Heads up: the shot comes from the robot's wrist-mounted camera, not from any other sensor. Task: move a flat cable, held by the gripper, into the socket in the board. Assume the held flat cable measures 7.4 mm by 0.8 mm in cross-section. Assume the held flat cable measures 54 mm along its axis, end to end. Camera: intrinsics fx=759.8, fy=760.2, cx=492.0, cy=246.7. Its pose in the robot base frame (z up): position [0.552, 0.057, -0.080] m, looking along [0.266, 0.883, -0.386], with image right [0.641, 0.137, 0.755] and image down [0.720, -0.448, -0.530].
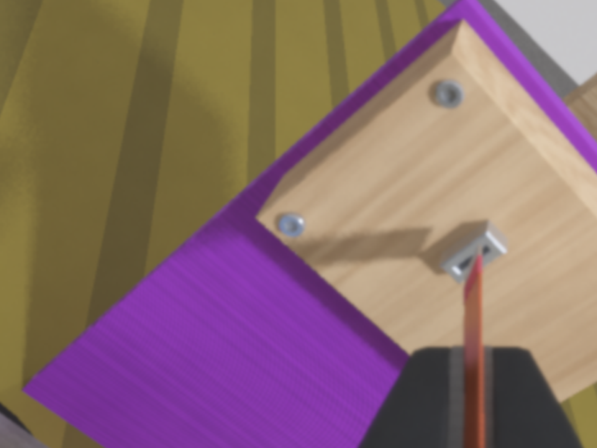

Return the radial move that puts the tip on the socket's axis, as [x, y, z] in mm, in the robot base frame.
[1.6, 0.2, -2.1]
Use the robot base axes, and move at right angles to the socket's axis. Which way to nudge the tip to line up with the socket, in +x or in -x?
+x
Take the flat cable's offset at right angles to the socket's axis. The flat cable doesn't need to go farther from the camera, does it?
Yes, it does.
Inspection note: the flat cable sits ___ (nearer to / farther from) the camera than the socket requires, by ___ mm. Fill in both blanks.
Nearer to, 2.6 mm
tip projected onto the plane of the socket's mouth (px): (475, 248)
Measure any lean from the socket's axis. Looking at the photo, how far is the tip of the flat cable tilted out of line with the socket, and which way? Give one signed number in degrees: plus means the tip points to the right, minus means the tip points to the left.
-4°
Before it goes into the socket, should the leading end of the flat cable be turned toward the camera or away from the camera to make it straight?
toward
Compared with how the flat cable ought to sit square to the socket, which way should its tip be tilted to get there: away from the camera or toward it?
Toward it
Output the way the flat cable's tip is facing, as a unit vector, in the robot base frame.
[-0.12, 0.99, -0.10]
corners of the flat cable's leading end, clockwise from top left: (478, 243), (482, 245), (468, 277), (464, 276)
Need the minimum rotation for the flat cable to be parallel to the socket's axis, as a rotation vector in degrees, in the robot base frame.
[6, 1, -1]
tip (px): (473, 260)
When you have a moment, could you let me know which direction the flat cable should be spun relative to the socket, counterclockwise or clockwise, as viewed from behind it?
Clockwise
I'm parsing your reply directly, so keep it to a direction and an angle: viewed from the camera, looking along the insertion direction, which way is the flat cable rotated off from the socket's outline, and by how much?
counterclockwise 28°
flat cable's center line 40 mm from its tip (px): (471, 401)
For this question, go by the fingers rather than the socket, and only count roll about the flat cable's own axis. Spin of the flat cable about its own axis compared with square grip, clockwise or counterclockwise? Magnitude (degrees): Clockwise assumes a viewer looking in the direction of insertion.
clockwise, 21°
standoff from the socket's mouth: 4.4 mm
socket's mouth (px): (472, 259)
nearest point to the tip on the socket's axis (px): (470, 272)
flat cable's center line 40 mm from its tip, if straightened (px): (448, 414)
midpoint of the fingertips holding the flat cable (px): (471, 356)
